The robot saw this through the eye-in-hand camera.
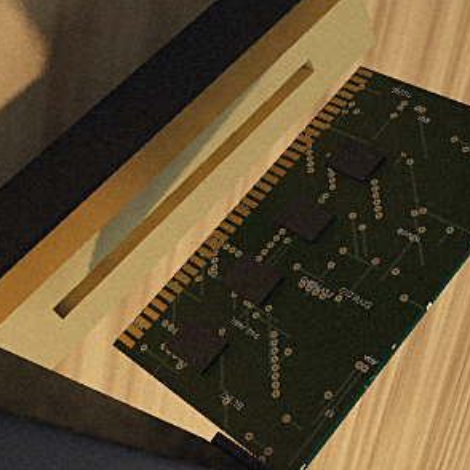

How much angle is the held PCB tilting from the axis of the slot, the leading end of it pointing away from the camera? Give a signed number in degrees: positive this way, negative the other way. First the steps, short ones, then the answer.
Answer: Leading end at (245, 198)
30 mm back along its center line: (367, 264)
If it were straight, that would be at (373, 257)
The difference has a component of 2.2 px toward the camera
At about 3.25 px/mm, that's 2.2 / 3.25 = 0.7 mm
Its back end leans asin(0.7 / 30) = 1° that way, so its leading end points away from the camera
So: 1
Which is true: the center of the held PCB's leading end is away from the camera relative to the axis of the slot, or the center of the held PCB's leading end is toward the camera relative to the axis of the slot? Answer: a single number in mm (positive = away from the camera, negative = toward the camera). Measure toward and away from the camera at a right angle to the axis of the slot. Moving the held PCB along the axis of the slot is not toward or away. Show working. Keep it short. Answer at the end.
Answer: Leading end at (245, 198), slot at (196, 178)
Gap along the axis ≈ 13.0 mm
Pushed straight in, it lands at (197, 177)
Its miss has a component of 0.9 px away from the camera
Scale that way ≈ 3.95 px/mm
Offset = 0.9 / 3.95 = 0.2 mm
So: 0.2
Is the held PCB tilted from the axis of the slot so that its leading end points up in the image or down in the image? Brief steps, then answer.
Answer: Leading end at (245, 198)
30 mm back along its center line: (367, 264)
If it were straight, that would be at (373, 257)
The difference has a component of 8.8 px down in the image
At about 6.18 px/mm, that's 8.8 / 6.18 = 1.4 mm
Its back end leans asin(1.4 / 30) = 3° that way, so its leading end points up in the image
So: up
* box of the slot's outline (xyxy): [52, 58, 314, 319]
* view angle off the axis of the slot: 44°
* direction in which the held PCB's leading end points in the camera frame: [-0.76, -0.43, 0.50]
